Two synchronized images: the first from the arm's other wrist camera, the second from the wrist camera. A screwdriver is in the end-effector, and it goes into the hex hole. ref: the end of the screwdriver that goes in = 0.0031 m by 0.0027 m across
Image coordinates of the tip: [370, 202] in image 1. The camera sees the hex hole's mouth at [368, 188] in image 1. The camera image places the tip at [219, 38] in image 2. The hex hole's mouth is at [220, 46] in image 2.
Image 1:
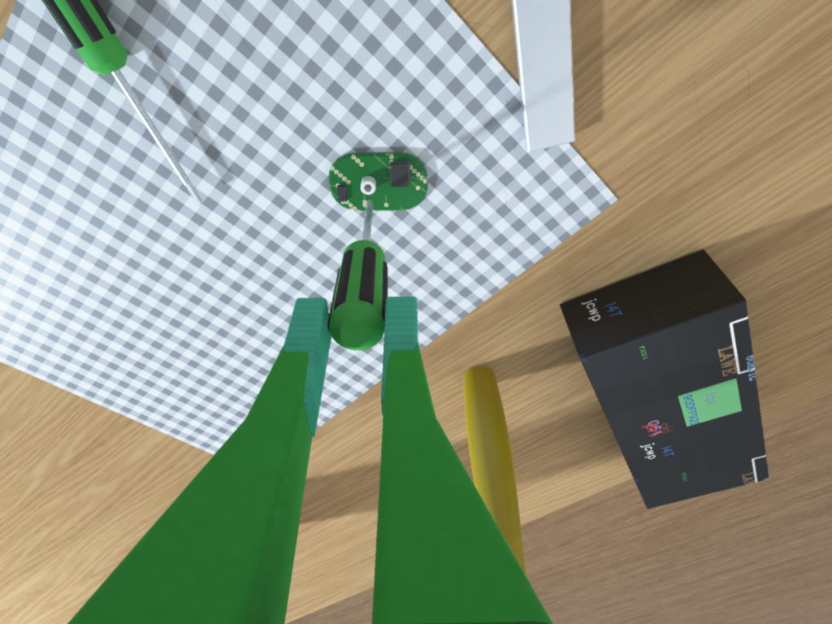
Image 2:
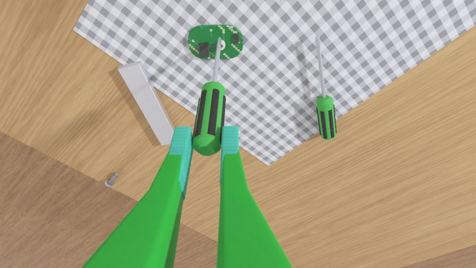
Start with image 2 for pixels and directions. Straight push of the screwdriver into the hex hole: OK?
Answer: Not yet. Swing the screwdriver's tail end 9.6 degrees closer to the camera, pivoting on its tip. Move the screwdriver 1.4 mm right and 6.0 mm farther from the camera. Then guide it straight in.
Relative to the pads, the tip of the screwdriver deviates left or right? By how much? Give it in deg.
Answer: right, 1.9 degrees
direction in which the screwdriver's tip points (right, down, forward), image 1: [-0.05, -0.50, 0.86]
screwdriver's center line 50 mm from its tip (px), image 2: [214, 80]
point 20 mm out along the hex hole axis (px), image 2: [219, 57]
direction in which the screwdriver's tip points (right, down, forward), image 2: [0.02, -0.76, 0.65]
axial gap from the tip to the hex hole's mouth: 1.5 mm
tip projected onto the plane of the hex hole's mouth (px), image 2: [219, 38]
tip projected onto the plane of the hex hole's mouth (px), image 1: [370, 201]
